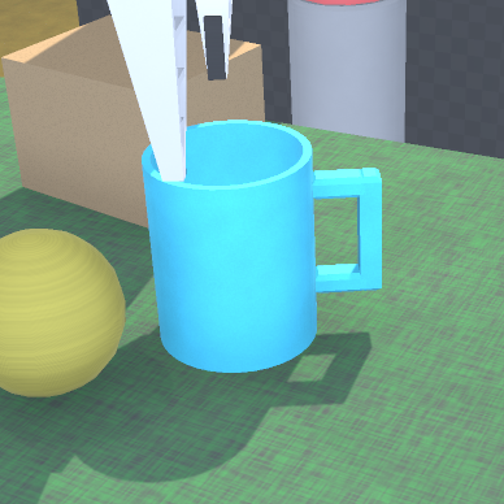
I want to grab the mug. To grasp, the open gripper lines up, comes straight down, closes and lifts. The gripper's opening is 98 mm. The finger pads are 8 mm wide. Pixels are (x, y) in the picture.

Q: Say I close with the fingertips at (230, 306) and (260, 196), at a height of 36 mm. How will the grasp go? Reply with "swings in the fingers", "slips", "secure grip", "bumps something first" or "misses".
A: secure grip
